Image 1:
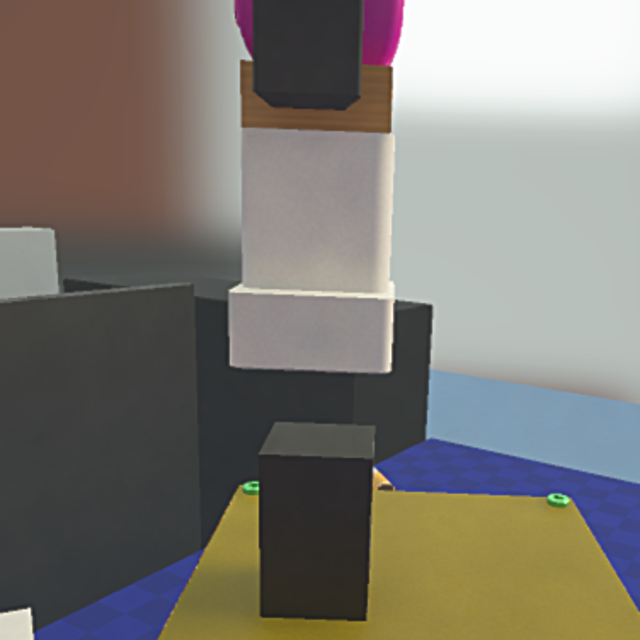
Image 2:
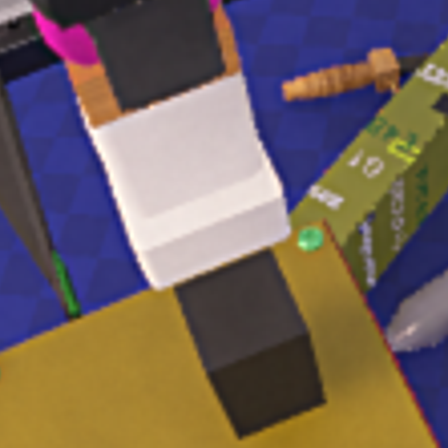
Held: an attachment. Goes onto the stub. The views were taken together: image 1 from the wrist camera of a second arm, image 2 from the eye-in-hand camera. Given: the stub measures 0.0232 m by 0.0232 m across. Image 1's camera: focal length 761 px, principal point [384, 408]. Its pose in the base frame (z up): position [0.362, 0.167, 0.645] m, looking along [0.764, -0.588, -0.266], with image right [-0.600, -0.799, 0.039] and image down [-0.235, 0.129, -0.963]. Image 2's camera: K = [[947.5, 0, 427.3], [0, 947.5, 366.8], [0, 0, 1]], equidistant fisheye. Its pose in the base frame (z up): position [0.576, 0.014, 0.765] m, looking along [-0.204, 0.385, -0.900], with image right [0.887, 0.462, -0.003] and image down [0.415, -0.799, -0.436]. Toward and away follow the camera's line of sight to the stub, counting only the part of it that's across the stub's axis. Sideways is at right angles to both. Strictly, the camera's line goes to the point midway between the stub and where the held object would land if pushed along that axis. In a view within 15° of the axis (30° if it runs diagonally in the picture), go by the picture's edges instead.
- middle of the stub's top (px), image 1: [320, 438]
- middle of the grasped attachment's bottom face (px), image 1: [316, 355]
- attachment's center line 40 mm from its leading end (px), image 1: [320, 138]
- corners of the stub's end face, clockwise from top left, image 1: [275, 421], [375, 425], [372, 458], [258, 454]
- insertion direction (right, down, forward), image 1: [-0.04, 0.96, 0.27]
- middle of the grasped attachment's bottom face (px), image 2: [201, 208]
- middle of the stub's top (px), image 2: [238, 308]
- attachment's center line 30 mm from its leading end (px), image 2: [167, 109]
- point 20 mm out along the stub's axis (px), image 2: [220, 257]
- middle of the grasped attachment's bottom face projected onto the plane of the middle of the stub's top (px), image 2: [221, 264]
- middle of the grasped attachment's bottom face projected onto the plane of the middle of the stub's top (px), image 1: [315, 456]
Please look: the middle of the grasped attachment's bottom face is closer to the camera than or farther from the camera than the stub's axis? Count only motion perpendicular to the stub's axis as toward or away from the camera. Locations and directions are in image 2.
farther
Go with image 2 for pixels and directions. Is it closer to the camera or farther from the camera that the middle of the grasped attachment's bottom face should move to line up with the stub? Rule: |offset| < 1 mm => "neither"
closer
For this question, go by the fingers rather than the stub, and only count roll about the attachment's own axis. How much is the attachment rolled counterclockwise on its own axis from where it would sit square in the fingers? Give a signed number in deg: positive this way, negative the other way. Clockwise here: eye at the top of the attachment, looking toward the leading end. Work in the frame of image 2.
0.0
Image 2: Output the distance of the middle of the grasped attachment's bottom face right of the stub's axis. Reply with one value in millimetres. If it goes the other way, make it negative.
0
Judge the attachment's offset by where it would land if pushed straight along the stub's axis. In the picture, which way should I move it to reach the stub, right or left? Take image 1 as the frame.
right
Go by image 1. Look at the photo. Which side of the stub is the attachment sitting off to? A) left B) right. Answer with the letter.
A
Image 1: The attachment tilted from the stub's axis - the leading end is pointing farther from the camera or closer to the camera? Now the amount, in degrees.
0.0°
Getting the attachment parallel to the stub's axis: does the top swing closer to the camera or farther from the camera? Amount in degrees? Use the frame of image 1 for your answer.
0.0°
